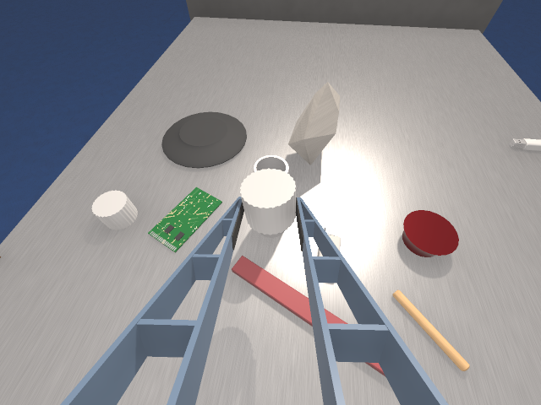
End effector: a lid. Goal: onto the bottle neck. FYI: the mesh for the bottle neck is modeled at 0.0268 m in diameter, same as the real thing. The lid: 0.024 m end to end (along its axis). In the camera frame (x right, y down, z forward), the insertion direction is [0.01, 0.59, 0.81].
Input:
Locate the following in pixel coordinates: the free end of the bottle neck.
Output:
(271, 167)

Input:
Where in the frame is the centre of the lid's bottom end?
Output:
(270, 214)

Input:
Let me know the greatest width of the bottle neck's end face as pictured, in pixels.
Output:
35 px

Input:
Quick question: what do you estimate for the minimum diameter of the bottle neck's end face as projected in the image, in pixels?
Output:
25 px

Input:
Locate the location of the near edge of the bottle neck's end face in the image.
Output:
(271, 180)

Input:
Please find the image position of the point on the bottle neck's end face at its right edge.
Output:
(288, 167)

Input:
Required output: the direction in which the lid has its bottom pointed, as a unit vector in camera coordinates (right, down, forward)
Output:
[0.08, 0.66, 0.75]

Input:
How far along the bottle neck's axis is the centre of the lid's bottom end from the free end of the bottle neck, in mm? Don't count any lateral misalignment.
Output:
2.0 mm

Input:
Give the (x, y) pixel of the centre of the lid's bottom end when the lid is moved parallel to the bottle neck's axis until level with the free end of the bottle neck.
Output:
(271, 215)

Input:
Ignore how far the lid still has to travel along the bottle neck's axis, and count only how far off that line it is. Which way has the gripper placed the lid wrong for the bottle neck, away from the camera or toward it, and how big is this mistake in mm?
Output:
Toward the camera, 42.6 mm.

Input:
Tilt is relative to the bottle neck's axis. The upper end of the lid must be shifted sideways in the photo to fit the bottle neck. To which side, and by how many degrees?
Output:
Right, 4°

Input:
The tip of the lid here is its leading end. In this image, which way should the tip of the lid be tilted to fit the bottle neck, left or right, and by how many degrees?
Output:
Left, 4 degrees
